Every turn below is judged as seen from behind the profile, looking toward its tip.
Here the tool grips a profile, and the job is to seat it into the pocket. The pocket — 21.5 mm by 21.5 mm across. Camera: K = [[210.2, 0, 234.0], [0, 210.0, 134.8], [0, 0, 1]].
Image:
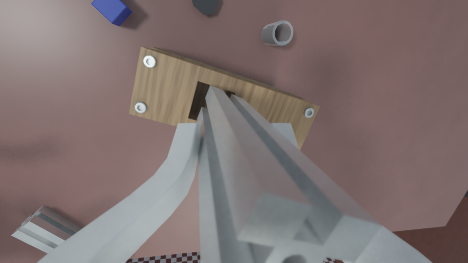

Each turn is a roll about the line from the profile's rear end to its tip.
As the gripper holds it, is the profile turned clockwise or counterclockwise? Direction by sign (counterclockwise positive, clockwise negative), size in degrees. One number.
-24
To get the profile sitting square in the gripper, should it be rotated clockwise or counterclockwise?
Counterclockwise
